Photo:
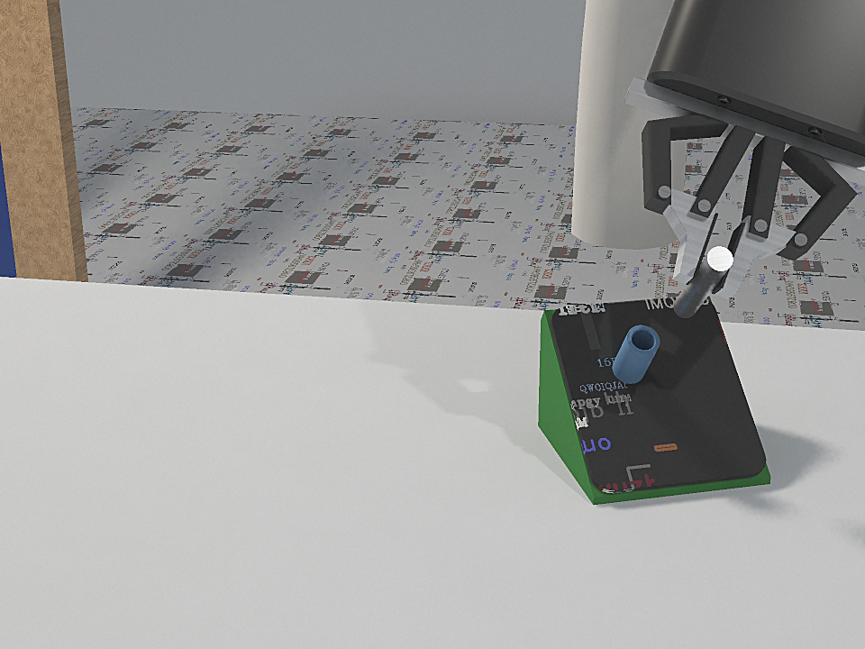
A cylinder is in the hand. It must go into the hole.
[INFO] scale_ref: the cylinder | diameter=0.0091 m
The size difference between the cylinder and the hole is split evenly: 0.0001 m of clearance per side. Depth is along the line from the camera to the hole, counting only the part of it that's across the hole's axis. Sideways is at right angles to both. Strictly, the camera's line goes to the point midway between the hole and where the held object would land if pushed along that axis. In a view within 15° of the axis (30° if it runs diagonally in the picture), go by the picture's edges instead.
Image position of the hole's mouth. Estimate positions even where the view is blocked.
[643, 339]
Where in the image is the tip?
[684, 307]
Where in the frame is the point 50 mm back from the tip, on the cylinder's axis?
[713, 267]
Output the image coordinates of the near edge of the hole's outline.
[639, 348]
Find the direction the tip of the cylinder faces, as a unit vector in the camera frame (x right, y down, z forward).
[-0.03, 0.27, 0.96]
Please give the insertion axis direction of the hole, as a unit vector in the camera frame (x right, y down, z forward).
[-0.13, 0.53, 0.84]
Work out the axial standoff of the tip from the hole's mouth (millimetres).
15 mm
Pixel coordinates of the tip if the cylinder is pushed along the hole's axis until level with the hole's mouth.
[674, 327]
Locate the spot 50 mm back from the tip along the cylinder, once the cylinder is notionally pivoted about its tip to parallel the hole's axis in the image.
[724, 233]
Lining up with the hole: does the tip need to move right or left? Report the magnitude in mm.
Left, 9 mm
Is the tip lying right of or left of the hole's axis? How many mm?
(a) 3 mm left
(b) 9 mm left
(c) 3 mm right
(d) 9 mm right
d
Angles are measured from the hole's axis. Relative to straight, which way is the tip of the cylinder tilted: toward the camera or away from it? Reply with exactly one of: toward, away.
away
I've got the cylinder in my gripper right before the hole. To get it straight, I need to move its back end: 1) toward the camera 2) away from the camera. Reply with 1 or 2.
2
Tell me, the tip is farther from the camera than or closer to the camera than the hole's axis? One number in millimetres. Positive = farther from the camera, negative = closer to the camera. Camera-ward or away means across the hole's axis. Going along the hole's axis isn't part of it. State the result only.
+12
